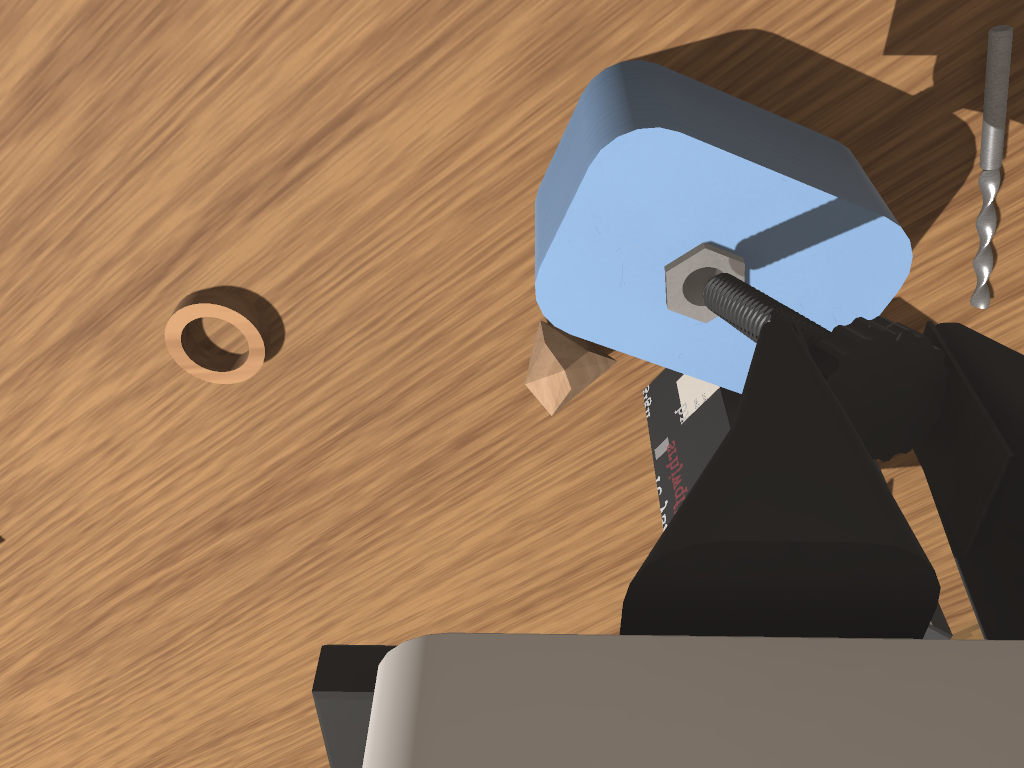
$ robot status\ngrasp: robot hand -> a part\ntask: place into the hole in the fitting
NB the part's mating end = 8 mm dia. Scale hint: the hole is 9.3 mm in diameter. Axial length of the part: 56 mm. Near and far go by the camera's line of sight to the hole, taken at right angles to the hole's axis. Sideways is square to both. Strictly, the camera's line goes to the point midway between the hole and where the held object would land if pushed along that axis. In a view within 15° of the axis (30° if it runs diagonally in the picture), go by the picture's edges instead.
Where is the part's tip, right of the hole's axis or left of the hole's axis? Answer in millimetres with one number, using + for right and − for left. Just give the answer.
2.5
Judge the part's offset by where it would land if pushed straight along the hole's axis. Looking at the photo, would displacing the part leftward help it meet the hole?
Yes
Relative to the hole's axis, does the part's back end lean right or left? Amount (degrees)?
17° right
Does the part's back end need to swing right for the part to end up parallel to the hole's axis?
No
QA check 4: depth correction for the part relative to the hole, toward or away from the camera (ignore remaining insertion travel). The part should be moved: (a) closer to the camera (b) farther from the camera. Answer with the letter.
b
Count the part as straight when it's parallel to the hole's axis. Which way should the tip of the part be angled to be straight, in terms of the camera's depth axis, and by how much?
Toward the camera, 12°
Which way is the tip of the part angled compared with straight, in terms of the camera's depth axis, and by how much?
Away from the camera, 12°
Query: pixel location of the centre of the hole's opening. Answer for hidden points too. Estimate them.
[705, 286]
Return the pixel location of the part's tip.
[720, 292]
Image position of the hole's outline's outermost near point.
[700, 268]
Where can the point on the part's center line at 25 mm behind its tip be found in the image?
[779, 330]
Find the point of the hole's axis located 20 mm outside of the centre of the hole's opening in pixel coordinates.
[721, 344]
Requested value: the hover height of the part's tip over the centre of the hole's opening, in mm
8.9
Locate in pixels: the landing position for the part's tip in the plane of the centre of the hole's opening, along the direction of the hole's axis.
[713, 268]
